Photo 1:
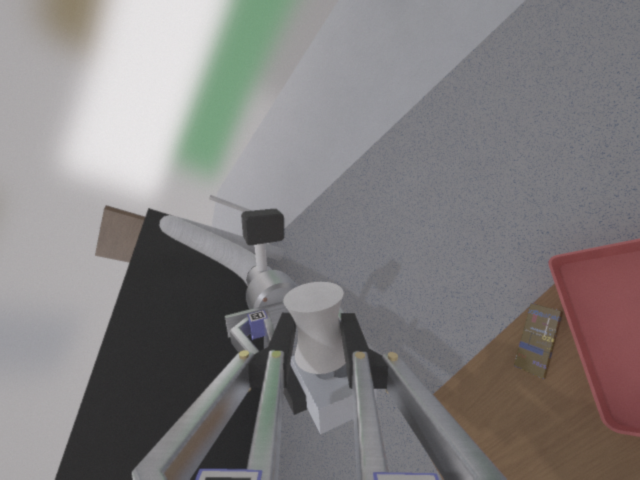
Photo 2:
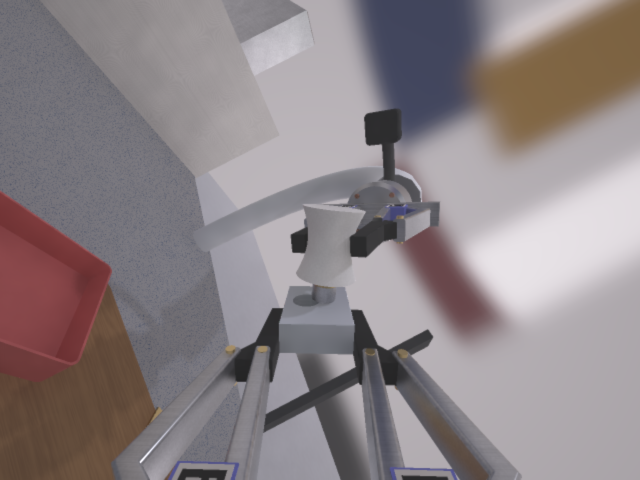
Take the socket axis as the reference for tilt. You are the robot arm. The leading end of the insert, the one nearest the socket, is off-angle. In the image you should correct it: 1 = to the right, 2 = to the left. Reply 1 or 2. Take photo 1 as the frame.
2
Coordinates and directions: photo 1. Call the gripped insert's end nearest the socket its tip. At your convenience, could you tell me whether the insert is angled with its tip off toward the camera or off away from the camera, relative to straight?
Away
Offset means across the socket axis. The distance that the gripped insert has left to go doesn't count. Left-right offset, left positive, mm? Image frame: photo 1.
9.8 mm
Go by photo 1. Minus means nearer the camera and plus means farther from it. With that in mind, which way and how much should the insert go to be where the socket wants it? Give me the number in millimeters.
+3.8 mm
